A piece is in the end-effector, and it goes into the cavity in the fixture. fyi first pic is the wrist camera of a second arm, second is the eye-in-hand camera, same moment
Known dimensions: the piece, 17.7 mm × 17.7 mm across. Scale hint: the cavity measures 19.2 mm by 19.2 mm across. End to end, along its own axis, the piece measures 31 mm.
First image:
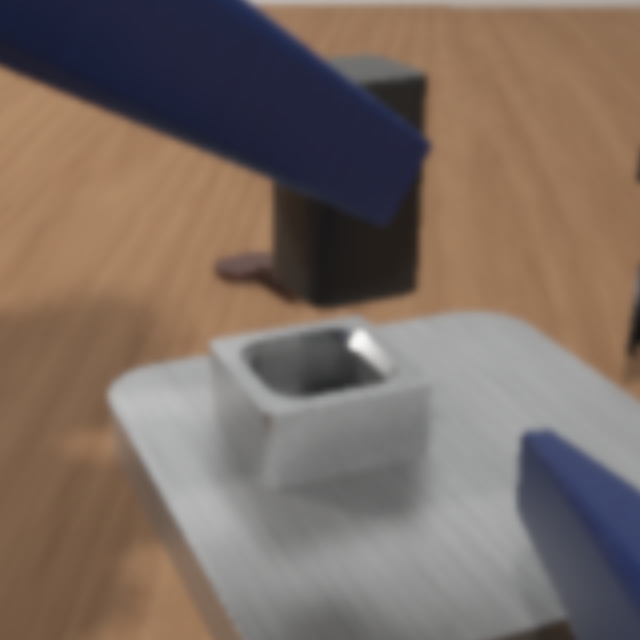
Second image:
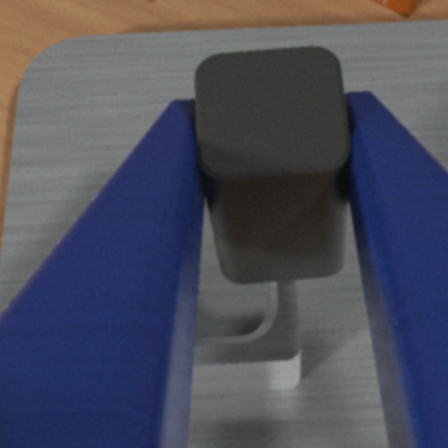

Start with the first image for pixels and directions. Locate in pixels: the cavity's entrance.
(317, 361)
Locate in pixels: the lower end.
(344, 283)
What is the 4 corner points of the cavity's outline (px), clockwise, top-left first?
(242, 347), (346, 329), (396, 375), (284, 396)
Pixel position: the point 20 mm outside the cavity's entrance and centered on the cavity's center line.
(318, 245)
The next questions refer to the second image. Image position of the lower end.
(280, 224)
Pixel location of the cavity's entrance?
(202, 274)
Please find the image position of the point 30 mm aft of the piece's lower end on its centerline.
(270, 111)
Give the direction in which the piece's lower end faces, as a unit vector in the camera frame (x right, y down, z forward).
[0.02, 0.55, 0.84]
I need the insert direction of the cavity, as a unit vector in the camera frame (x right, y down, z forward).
[0.00, 0.55, 0.84]
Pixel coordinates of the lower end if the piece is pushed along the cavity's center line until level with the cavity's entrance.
(282, 277)
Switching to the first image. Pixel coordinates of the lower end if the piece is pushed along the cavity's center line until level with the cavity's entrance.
(341, 394)
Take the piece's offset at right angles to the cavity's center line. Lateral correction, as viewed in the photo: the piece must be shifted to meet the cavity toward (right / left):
Left
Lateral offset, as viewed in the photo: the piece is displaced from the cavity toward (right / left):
Right
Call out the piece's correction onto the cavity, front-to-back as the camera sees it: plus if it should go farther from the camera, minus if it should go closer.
+12 mm
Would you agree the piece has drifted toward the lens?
Yes
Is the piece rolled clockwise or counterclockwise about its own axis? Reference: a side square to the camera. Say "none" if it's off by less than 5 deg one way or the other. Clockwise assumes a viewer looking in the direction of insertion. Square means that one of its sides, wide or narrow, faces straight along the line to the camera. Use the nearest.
Counterclockwise
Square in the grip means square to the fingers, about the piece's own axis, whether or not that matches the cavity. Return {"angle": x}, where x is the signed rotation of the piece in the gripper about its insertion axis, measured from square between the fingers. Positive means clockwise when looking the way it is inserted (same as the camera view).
{"angle": -2}
